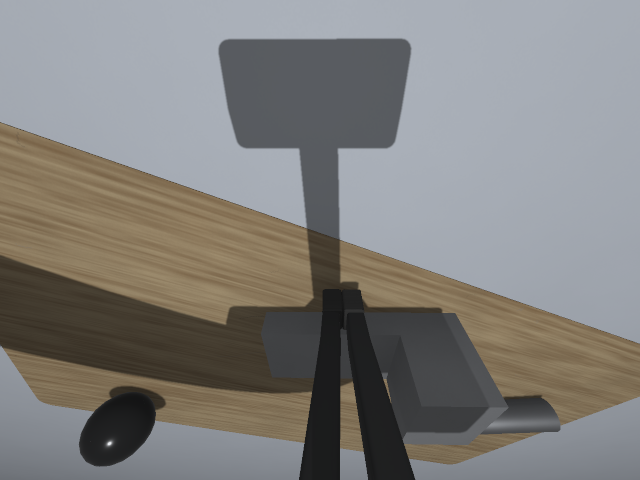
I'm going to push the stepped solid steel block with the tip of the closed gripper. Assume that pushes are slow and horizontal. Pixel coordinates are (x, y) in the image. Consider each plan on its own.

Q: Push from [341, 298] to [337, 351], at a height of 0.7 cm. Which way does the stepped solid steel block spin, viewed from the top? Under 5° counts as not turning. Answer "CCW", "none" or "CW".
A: CCW

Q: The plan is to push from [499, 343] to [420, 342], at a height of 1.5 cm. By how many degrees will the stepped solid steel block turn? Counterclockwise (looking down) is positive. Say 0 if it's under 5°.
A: 11

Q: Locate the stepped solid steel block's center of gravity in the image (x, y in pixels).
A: [387, 363]

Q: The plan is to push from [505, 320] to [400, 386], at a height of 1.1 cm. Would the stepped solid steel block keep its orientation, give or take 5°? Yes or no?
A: No

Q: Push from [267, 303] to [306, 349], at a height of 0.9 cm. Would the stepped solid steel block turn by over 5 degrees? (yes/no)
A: yes

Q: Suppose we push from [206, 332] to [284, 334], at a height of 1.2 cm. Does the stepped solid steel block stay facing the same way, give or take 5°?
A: Yes

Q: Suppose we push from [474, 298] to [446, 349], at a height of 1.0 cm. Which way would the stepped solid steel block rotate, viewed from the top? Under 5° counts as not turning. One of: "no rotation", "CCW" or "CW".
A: CW

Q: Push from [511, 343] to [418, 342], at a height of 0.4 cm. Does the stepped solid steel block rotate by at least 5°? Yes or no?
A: No

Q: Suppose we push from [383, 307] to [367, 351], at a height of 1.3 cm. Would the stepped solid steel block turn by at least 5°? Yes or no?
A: Yes
